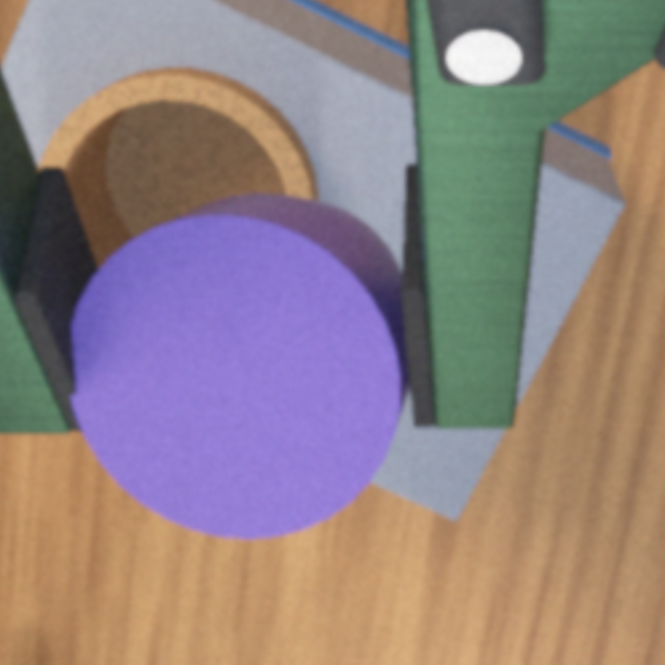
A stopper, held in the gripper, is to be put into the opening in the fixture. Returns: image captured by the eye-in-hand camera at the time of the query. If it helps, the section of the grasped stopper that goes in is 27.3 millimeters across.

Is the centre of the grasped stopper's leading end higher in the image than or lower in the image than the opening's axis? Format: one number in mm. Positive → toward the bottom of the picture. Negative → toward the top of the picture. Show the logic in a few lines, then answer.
Leading end at [304, 301], opening at [173, 213]
Gap along the axis ≈ 34.6 mm
Pushed straight in, it lands at [336, 223]
Its miss has a component of 10.4 px toward the bottom of the picture
Scale that way ≈ 8.09 px/mm
Offset = 10.4 / 8.09 = 1.3 mm
Answer: 1.3
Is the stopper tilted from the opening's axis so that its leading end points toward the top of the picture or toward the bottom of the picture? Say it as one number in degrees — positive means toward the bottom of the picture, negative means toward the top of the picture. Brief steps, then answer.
Leading end at [304, 301]
20 mm back along its center line: [248, 363]
If it were straight, that would be at [279, 363]
The difference has a component of 0.6 px toward the bottom of the picture
At about 10.84 px/mm, that's 0.6 / 10.84 = 0.1 mm
Its rear end leans asin(0.1 / 20) = 0° that way
Answer: 0
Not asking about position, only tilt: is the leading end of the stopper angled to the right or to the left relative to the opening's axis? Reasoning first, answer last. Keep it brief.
Leading end at [304, 301]
20 mm back along its center line: [248, 363]
If it were straight, that would be at [279, 363]
The difference has a component of 31.2 px to the left
At about 11.44 px/mm, that's 31.2 / 11.44 = 2.7 mm
Its rear end leans asin(2.7 / 20) = 8° that way, so its leading end points to the right
Answer: right
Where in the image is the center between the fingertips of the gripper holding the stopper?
[260, 367]
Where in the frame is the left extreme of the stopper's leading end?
[203, 298]
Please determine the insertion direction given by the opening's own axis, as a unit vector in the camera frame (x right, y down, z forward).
[-0.03, -0.27, 0.96]
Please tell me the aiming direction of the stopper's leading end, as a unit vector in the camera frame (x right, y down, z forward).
[0.10, -0.27, 0.96]
